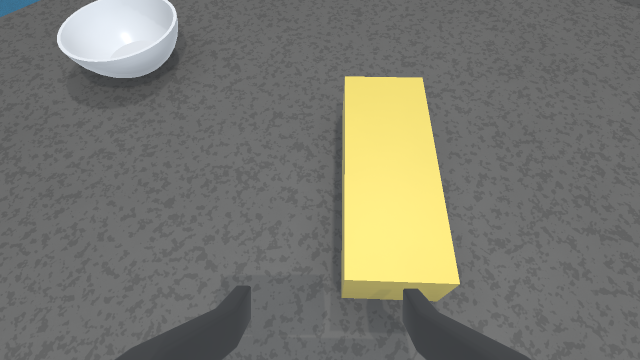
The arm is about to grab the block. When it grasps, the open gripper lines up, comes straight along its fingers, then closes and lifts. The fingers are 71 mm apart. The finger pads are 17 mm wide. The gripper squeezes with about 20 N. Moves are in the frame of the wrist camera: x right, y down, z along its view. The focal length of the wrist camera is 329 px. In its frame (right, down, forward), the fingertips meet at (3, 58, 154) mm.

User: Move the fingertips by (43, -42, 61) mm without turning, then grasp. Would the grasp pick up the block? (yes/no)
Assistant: yes
